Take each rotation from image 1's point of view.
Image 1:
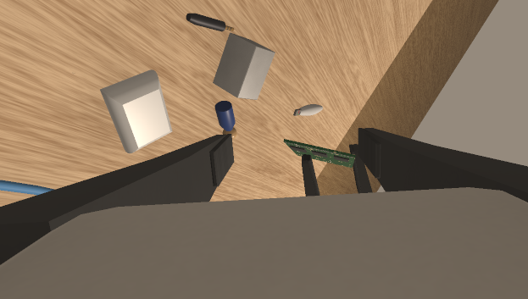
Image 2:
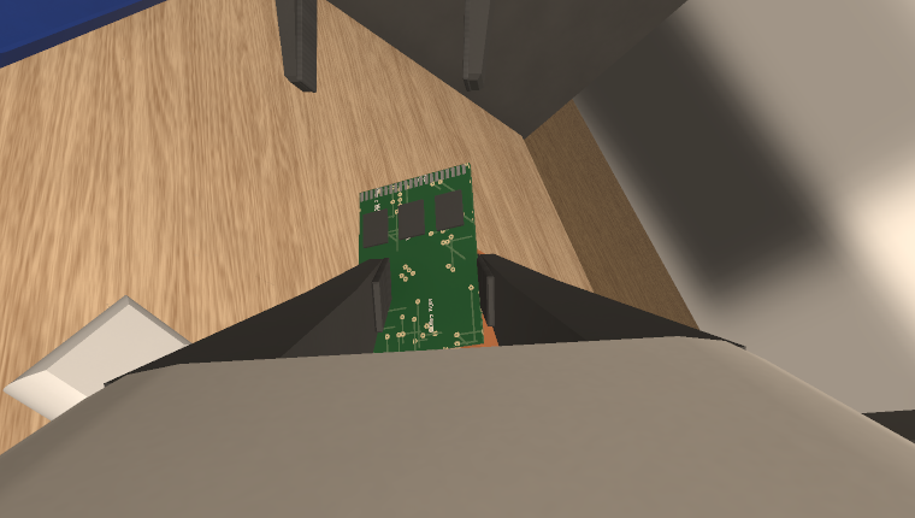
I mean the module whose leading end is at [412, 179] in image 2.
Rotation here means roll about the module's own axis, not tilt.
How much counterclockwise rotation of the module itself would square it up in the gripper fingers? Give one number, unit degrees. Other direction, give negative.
24
